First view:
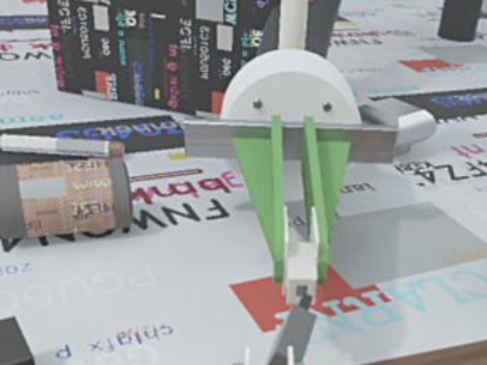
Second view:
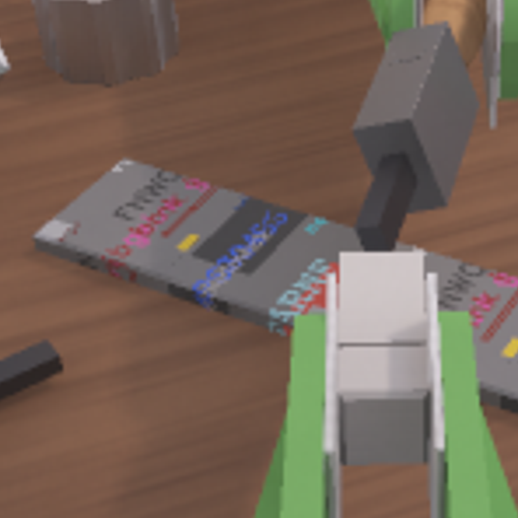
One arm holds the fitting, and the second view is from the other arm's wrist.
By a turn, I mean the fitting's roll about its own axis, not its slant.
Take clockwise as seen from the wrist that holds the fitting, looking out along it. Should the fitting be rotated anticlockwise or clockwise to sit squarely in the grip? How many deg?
22° anticlockwise

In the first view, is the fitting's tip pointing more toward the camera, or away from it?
away

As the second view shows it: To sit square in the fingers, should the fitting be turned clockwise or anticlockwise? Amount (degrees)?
22° clockwise
